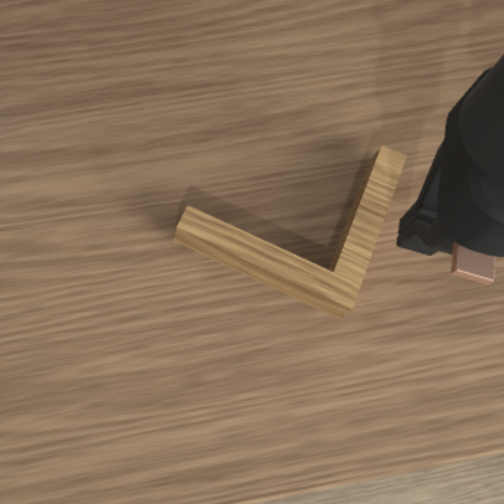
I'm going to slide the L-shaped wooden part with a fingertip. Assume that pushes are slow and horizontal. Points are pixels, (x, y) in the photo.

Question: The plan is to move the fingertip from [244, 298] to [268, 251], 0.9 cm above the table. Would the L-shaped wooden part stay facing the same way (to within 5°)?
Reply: No
